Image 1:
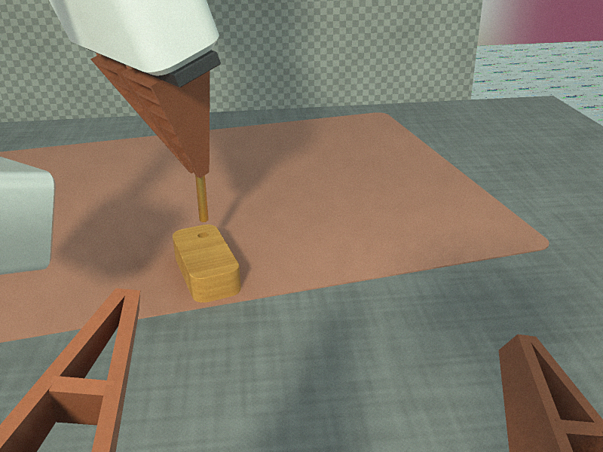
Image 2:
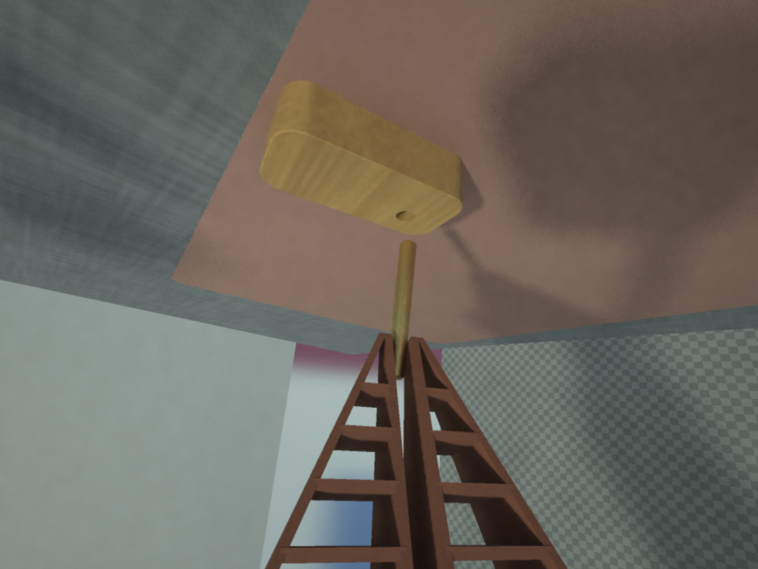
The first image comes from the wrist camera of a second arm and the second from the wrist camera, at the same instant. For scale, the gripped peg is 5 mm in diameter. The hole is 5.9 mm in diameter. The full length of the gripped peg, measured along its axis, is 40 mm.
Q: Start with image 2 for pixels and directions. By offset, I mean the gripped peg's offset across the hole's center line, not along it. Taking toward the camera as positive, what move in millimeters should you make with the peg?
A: 3.1 mm
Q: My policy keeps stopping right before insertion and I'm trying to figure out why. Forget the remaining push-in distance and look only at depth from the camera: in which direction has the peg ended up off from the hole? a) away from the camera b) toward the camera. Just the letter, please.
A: a
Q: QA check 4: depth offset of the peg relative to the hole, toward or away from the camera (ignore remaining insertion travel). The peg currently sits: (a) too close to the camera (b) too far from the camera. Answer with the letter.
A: b
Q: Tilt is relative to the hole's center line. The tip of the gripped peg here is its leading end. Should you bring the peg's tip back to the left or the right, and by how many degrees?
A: The left, 2°
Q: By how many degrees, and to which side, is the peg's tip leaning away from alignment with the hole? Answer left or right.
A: 2 degrees, right
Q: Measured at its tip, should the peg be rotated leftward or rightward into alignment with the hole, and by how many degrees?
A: Leftward, 2°
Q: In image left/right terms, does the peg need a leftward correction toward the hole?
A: Yes
